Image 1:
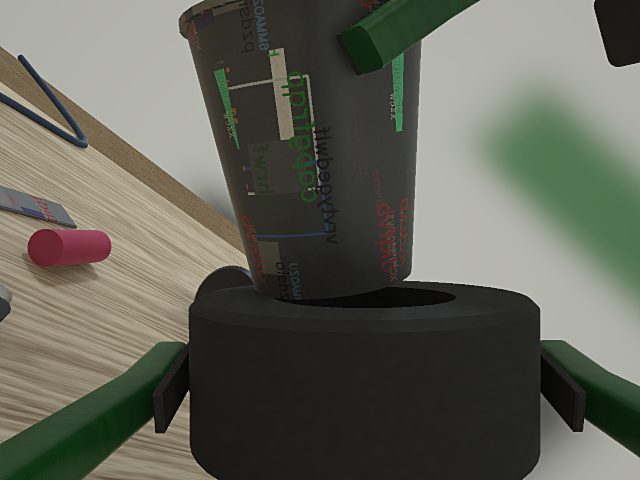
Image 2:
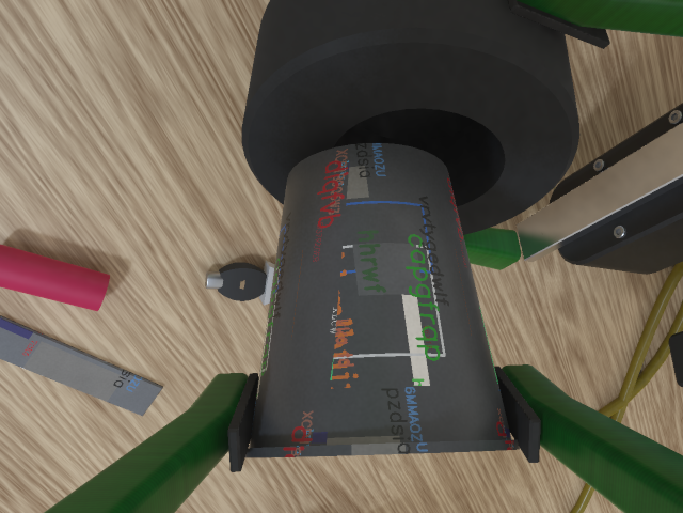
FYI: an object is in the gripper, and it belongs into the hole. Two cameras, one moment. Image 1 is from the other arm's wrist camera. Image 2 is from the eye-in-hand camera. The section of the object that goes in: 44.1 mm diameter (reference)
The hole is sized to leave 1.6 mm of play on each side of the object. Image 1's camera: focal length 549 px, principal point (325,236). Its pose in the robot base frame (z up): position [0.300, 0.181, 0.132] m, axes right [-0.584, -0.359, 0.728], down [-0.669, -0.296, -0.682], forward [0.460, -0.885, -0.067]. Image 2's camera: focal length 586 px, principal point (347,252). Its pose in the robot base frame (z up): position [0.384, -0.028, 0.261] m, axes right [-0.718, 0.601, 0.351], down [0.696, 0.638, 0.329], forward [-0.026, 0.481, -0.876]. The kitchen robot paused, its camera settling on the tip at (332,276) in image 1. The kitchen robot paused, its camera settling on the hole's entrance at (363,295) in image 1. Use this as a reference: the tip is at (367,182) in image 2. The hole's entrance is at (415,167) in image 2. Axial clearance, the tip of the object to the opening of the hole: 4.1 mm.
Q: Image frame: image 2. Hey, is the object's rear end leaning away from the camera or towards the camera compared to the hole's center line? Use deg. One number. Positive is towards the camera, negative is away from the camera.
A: -10

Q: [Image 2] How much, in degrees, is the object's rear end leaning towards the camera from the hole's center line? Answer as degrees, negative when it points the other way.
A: -10

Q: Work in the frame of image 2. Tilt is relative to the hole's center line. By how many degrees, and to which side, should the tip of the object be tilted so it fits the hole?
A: 4° to the right

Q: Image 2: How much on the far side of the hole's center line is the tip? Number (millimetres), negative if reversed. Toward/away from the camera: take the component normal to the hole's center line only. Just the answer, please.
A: 1.5

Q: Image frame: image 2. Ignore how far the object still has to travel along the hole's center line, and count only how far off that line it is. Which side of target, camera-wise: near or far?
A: Far.
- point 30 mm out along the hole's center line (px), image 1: (363,181)
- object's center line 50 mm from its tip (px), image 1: (312,95)
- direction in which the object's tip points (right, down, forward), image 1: [0.11, 0.98, 0.16]
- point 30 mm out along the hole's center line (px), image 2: (415,265)
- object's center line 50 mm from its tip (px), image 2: (375,366)
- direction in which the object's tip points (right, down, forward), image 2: [-0.03, -0.95, 0.32]
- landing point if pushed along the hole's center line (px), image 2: (368,170)
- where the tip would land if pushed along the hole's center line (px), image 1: (332,291)

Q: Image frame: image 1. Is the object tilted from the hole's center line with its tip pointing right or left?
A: right

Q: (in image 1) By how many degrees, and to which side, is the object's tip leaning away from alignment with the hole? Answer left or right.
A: 6 degrees, right
